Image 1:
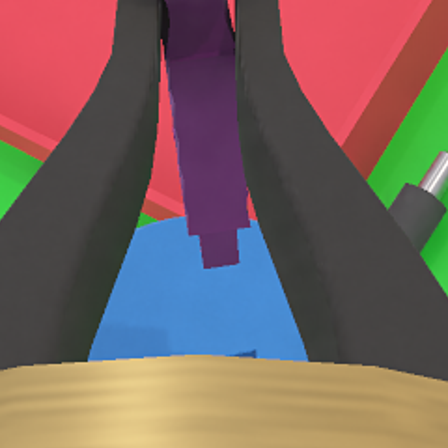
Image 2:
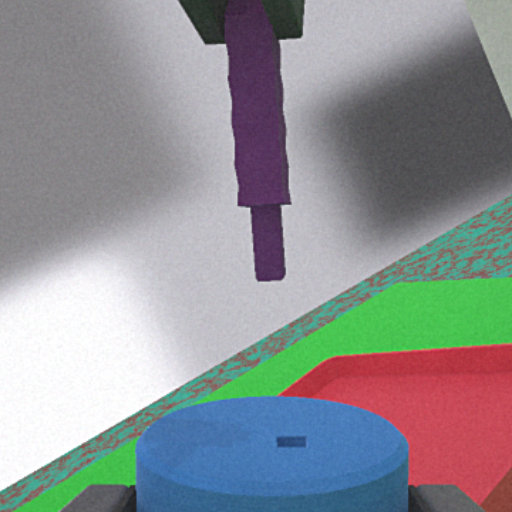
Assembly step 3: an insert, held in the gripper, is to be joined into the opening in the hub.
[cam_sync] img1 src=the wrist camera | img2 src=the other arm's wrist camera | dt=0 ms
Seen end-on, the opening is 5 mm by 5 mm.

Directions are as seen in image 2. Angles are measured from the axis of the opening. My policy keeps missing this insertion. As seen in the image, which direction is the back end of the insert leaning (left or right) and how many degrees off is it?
Left, 4 degrees
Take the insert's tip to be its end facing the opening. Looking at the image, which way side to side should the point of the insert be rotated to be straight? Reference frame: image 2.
Left
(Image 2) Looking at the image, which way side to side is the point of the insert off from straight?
Right
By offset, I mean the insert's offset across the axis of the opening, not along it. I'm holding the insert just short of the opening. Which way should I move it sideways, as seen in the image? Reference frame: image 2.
Right.
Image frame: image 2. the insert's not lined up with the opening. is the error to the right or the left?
to the left
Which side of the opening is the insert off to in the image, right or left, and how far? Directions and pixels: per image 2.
Left, 3.4 mm
